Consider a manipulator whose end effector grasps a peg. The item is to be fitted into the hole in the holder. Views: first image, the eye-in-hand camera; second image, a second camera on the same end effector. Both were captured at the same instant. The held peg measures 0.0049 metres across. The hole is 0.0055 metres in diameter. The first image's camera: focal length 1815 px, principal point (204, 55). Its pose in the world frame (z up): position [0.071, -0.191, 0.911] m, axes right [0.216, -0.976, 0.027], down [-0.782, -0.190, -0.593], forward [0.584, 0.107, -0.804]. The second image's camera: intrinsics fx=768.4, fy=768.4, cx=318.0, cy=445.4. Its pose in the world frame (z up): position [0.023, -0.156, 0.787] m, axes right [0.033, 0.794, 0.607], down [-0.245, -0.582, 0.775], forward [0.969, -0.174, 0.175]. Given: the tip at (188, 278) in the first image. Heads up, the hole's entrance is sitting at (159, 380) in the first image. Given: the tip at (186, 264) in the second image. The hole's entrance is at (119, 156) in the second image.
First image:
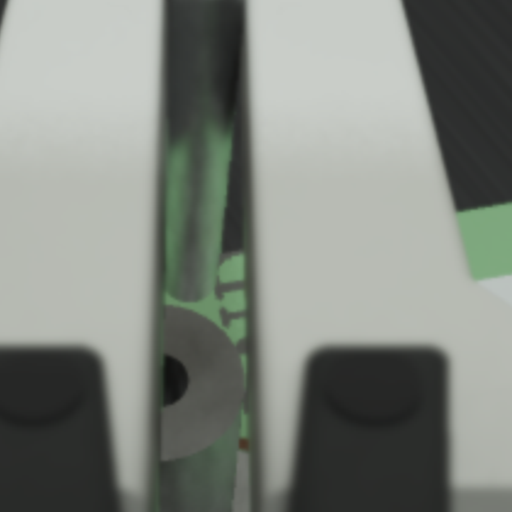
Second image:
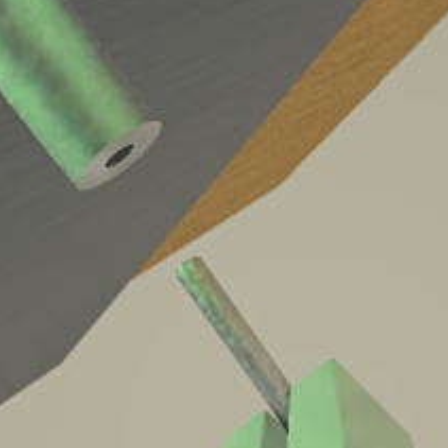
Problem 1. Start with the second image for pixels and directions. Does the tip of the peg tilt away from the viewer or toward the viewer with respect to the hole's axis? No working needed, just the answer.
away
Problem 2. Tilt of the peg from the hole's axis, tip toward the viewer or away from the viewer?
away
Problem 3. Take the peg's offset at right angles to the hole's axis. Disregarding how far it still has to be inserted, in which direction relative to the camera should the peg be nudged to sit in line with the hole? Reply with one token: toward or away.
toward
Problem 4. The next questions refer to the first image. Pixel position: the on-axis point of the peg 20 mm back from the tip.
(196, 173)
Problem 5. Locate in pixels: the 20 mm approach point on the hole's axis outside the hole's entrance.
(161, 274)
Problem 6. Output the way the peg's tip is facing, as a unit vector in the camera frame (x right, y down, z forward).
[-0.04, 0.51, 0.86]
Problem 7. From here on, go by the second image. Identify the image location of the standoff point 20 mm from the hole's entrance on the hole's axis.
(202, 263)
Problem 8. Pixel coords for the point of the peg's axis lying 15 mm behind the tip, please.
(241, 342)
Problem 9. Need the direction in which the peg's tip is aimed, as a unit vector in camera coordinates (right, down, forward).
[-0.58, -0.81, -0.08]
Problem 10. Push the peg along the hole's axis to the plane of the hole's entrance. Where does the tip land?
(110, 166)
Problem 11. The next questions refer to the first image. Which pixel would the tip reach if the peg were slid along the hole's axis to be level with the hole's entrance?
(184, 375)
